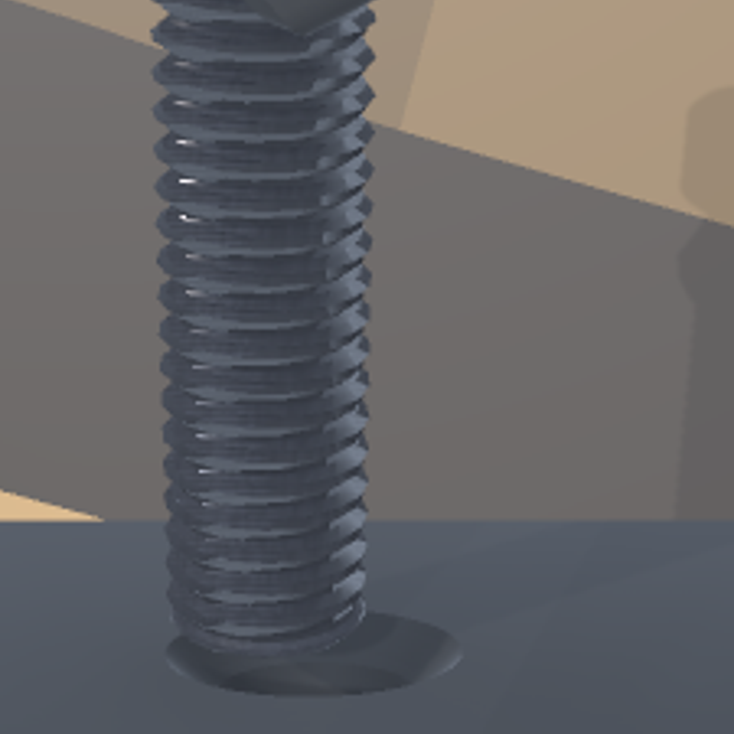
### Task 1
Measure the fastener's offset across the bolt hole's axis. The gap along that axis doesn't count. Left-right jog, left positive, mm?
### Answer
-2 mm

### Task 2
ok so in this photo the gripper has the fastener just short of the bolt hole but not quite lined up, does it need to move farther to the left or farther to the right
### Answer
farther to the right

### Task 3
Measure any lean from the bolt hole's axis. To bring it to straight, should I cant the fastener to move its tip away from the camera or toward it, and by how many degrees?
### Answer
Tip toward the camera, 10°
